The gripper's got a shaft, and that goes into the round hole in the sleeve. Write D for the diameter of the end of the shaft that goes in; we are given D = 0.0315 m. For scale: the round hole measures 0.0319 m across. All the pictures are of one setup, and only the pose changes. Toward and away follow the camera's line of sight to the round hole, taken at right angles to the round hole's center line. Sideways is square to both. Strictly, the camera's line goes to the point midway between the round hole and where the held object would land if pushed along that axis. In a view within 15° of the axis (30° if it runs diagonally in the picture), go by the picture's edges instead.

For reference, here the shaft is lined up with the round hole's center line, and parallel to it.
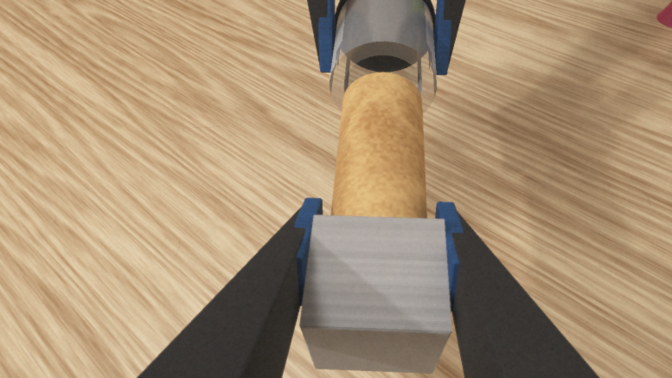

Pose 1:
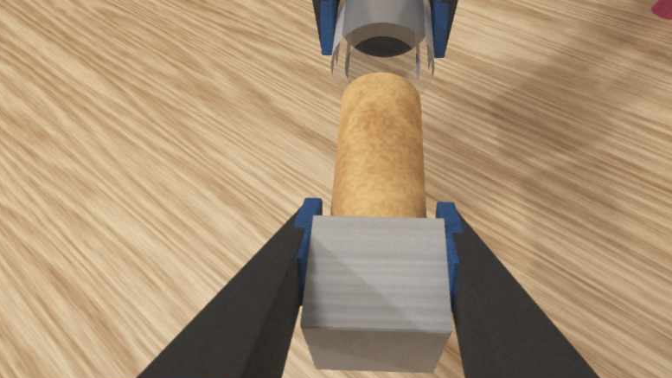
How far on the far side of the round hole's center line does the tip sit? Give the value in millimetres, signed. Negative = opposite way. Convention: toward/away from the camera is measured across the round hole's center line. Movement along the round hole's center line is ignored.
+0.1
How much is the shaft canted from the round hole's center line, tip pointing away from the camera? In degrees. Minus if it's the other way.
0
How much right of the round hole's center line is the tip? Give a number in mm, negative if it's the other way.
-0.2
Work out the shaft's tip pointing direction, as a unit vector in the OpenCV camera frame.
[0.03, -0.83, 0.56]

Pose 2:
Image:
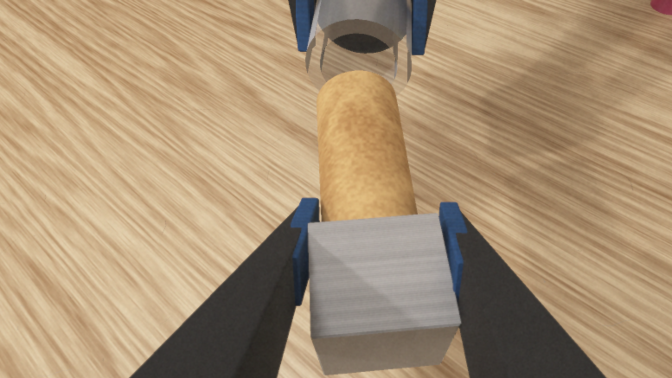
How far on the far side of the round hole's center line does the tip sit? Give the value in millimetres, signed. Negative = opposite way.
+2.4
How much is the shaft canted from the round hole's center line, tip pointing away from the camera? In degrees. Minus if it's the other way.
+1
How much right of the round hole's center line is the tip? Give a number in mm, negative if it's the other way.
+0.6
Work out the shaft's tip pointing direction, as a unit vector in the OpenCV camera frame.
[-0.09, -0.84, 0.54]

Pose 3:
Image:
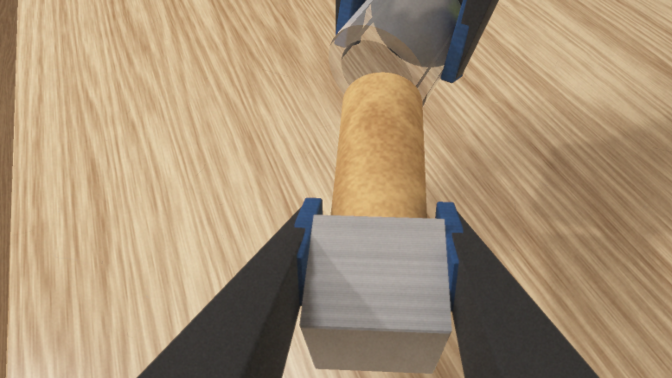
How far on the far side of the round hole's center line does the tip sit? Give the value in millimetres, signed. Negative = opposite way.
+2.8
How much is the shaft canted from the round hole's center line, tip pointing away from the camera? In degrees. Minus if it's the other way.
+13
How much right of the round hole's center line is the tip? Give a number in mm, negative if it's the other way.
+8.4
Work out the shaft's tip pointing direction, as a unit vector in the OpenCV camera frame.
[0.04, -0.83, 0.56]

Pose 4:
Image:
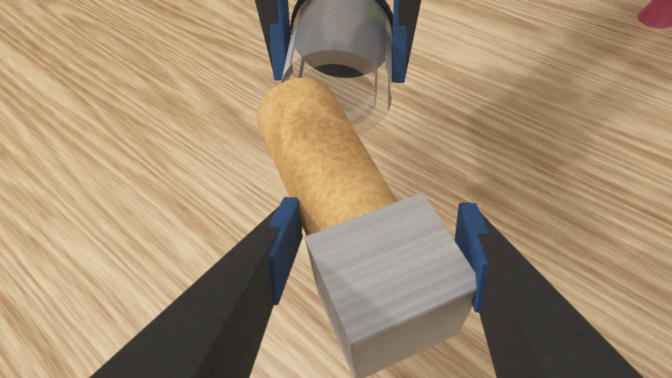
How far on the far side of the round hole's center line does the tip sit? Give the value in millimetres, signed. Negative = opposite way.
+4.3
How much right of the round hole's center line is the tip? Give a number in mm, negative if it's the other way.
-14.5
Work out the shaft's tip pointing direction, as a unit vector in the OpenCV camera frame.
[-0.41, -0.76, 0.50]

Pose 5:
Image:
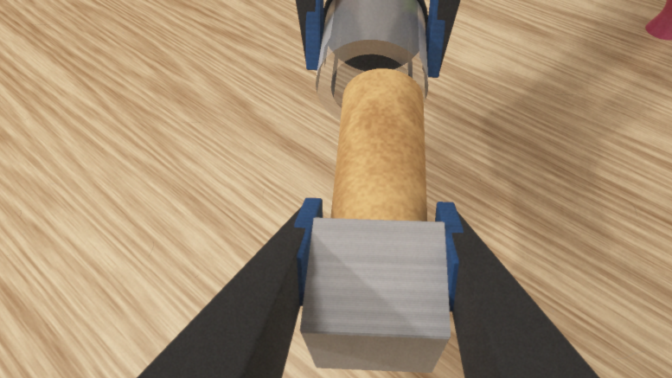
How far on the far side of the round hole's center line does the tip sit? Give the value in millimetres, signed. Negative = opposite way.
+3.1
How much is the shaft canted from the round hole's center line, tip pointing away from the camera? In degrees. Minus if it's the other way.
-2
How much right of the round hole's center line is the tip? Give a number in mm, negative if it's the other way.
+4.5
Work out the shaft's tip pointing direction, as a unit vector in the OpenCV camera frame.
[0.04, -0.85, 0.53]

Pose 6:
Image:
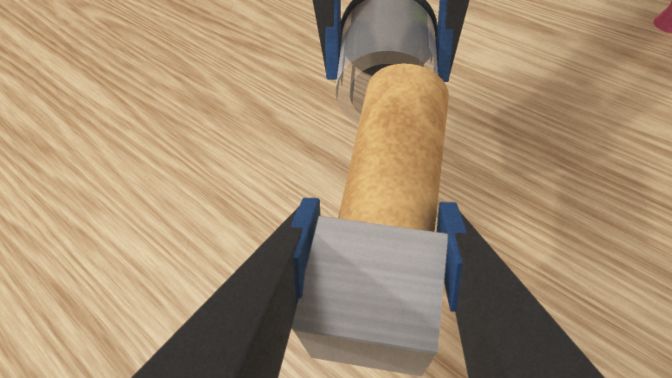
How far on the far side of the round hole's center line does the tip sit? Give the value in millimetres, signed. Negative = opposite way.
-12.0
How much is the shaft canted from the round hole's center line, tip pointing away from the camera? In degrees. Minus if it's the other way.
-6
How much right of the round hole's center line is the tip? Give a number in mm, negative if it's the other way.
+8.2
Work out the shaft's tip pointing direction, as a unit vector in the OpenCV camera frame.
[0.16, -0.87, 0.46]
